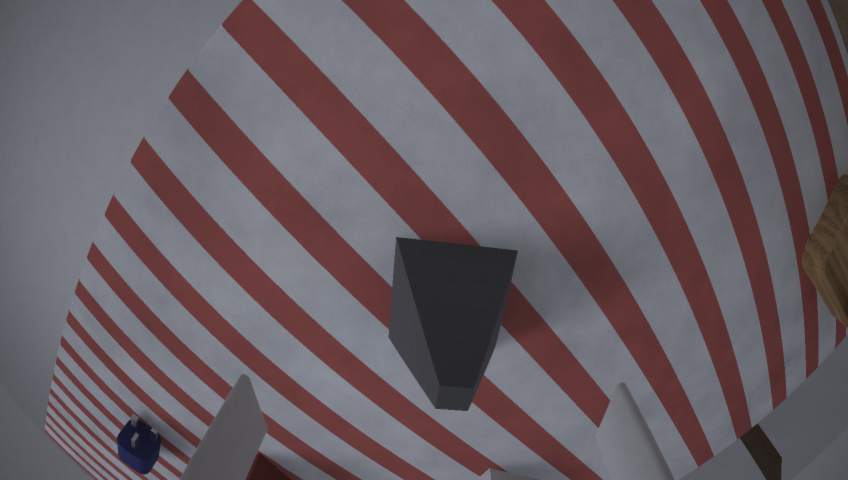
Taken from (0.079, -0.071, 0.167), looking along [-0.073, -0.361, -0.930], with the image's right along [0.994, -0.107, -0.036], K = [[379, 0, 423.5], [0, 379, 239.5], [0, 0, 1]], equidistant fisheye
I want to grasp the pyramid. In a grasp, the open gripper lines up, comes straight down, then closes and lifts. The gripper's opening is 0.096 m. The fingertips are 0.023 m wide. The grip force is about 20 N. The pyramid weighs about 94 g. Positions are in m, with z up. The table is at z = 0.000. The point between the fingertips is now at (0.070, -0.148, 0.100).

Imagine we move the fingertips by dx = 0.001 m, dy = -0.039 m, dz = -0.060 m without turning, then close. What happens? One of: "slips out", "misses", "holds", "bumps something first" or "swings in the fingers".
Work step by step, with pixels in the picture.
Open fingertips: (337, 372) and (549, 376)
Their height above the table: 0.041 m
Way in: clear.
The fingers overlap it by 0.030 m from their tips.
Width at the pads: 0.032 m
Once gripped, the pads press on it about 20° from head-on.
Weight: about 94 g
Center of mass: (450, 321), 0.011 m horizontally from the middle of where it's gripped
The pads can hold that.
Answer: holds

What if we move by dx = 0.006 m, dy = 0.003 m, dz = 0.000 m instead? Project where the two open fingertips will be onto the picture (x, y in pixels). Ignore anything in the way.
(274, 399) and (625, 402)

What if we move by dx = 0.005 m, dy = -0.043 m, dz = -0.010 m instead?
(324, 466) and (587, 465)

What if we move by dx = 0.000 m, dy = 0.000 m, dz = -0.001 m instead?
(260, 401) and (603, 409)

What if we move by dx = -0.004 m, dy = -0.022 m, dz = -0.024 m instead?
(294, 401) and (561, 408)
